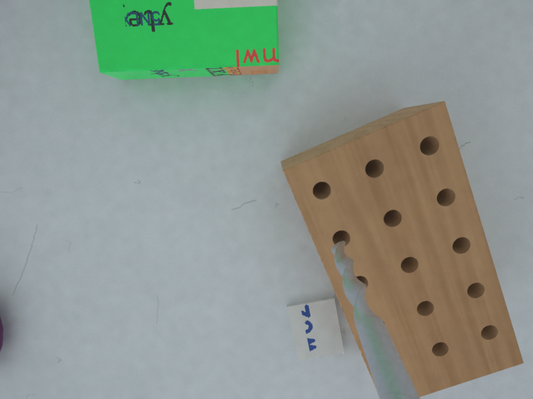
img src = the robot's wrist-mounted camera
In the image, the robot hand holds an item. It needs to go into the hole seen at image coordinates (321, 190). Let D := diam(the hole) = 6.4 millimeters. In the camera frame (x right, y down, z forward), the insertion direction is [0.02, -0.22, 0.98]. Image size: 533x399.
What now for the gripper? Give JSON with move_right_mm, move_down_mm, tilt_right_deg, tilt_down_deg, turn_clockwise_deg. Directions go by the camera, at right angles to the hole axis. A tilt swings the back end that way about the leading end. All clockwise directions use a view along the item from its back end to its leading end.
{"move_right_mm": -5.3, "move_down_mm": -18.2, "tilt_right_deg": 3, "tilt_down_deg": -2, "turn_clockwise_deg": 0}
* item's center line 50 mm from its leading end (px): x=380, y=352
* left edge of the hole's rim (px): x=312, y=190
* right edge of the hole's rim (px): x=330, y=190
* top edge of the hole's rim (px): x=322, y=181
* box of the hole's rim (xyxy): [312, 181, 330, 199]
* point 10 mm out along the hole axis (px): x=326, y=196
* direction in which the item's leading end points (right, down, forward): [0.07, -0.25, 0.97]
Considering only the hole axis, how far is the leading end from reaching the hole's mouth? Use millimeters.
Unclear from nearly end-on: probably 1 to 13 mm. A look from the side would help.
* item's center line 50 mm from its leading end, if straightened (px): x=394, y=346
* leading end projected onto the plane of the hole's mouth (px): x=334, y=239
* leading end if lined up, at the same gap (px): x=325, y=194
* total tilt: 3 degrees
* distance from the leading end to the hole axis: 19.0 mm
